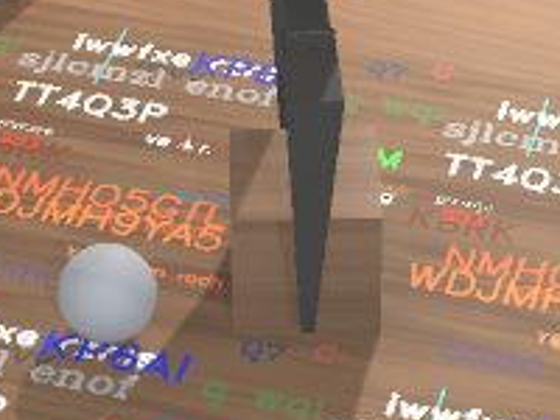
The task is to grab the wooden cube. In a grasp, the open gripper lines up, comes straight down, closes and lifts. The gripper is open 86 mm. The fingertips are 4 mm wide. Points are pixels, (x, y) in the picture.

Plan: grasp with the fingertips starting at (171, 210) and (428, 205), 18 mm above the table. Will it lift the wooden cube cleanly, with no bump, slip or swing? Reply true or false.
true
